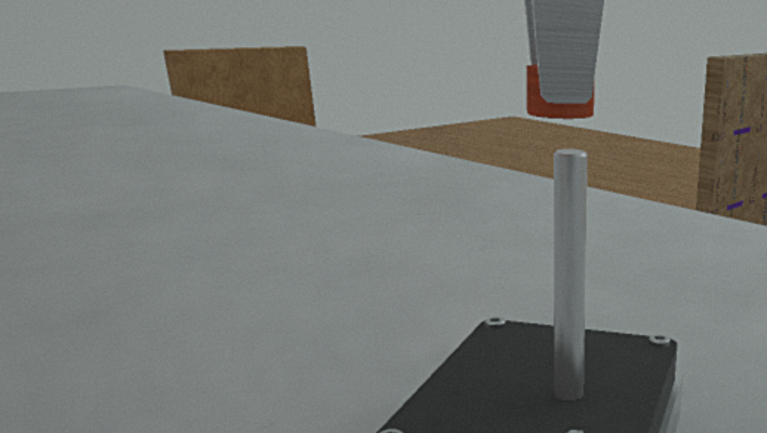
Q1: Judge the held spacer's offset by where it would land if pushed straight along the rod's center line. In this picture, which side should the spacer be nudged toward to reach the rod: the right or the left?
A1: It should be nudged toward the right.
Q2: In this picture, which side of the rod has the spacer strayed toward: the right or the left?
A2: It has strayed toward the left.
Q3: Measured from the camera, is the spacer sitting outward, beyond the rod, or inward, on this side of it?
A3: Outward
